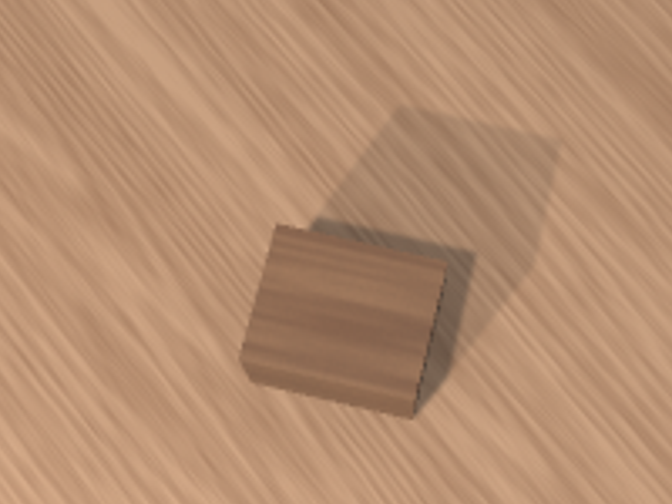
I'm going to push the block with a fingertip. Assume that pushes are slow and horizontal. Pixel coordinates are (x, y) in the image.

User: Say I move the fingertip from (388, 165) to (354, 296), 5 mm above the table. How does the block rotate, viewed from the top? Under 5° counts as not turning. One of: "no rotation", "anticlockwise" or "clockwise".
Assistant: no rotation
